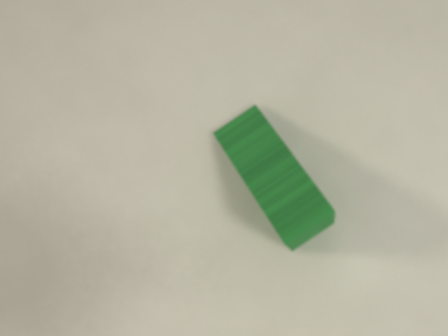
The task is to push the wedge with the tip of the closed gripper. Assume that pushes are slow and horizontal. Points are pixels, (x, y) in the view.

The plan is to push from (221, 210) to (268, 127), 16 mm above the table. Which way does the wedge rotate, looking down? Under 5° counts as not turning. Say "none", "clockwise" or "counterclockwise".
clockwise

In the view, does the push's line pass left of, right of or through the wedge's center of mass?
Left of it

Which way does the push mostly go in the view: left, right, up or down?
up
